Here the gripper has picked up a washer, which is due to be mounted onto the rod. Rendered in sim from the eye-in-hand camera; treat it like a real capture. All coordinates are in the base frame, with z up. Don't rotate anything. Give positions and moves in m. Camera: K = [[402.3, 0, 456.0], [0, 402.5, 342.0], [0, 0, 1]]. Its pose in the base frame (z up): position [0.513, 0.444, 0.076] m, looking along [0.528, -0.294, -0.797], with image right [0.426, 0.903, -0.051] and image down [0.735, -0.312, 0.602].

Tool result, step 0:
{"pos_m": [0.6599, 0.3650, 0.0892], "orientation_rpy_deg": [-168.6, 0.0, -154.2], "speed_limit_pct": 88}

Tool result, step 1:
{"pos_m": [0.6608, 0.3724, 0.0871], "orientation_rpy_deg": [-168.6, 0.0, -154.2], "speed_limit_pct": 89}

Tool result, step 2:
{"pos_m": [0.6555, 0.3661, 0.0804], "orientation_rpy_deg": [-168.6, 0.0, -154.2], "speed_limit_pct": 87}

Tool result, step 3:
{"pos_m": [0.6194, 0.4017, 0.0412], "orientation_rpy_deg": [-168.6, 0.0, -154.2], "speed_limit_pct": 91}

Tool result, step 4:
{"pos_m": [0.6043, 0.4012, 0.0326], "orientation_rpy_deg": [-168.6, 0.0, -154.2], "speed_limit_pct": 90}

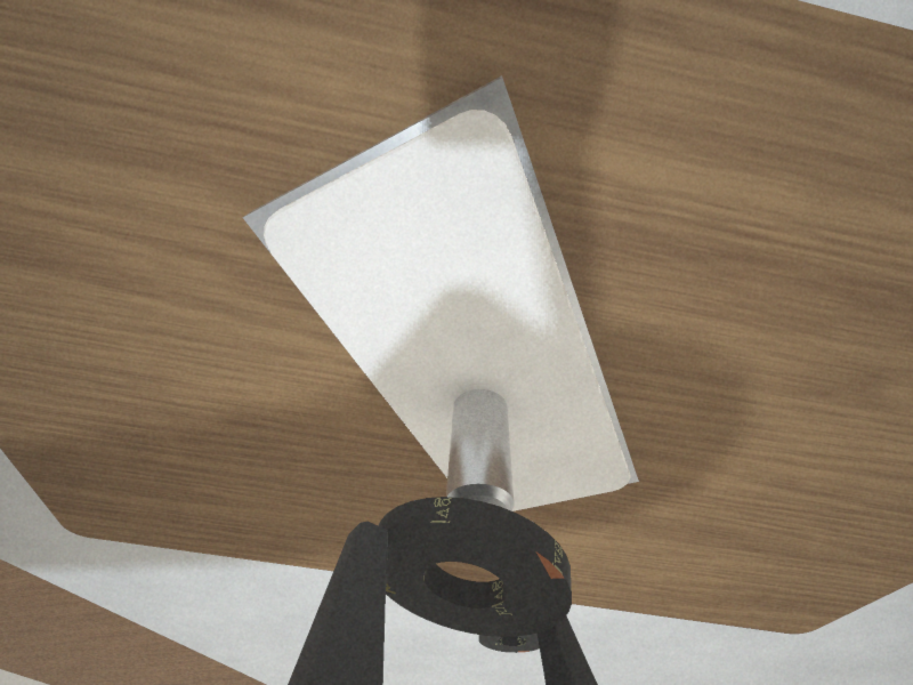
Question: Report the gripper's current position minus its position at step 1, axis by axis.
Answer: [-0.0565, 0.0288, -0.0545]

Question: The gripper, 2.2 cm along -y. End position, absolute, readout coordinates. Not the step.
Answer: [0.6043, 0.3792, 0.0326]
